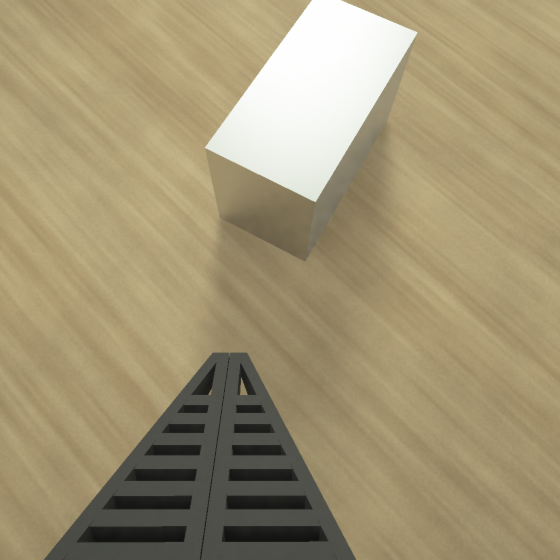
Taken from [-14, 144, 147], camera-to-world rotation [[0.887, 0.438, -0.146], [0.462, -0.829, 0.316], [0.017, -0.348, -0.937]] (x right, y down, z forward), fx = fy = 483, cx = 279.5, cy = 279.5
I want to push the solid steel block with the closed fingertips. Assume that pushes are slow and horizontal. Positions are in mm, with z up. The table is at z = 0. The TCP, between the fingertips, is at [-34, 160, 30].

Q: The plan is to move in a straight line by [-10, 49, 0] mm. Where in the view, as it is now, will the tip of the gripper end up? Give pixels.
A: [286, 185]

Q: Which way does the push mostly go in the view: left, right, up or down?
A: up

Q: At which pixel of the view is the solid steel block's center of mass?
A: [311, 131]

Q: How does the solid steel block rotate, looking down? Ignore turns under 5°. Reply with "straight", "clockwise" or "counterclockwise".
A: straight

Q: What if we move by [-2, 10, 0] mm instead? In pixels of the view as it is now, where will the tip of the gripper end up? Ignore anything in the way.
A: [243, 317]

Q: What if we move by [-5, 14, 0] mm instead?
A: [241, 301]

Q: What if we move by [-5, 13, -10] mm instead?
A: [240, 314]
